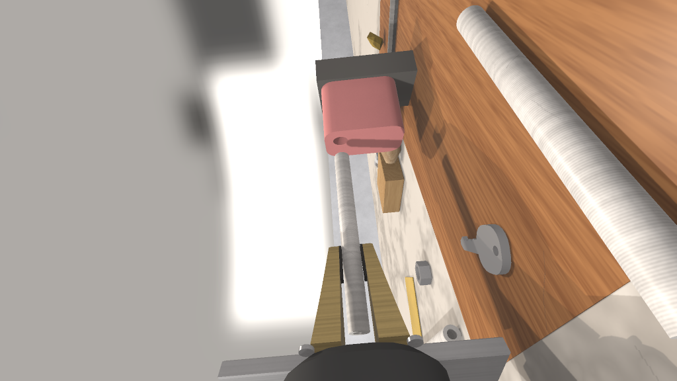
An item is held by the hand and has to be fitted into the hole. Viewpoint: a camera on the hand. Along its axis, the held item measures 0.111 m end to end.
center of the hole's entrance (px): [340, 141]
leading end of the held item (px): [341, 157]
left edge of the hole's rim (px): [333, 141]
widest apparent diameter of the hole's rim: 15 px
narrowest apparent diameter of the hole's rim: 8 px
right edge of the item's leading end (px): [349, 156]
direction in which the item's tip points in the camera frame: [-0.07, -0.80, 0.60]
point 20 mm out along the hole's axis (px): [342, 165]
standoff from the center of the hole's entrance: 14.0 mm
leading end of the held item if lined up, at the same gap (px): [342, 158]
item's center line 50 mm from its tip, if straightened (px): [347, 227]
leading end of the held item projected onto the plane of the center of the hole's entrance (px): [340, 139]

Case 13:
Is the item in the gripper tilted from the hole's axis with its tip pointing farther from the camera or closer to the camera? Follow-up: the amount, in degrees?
farther, 14.3 degrees

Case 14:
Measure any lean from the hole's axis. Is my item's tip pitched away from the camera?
Yes.
